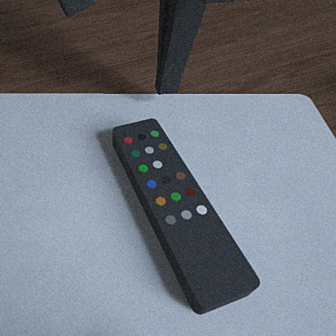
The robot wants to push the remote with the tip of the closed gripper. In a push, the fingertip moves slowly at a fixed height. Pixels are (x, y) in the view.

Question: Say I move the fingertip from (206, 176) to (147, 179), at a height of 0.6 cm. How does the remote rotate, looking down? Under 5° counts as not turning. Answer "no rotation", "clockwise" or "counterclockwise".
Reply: counterclockwise
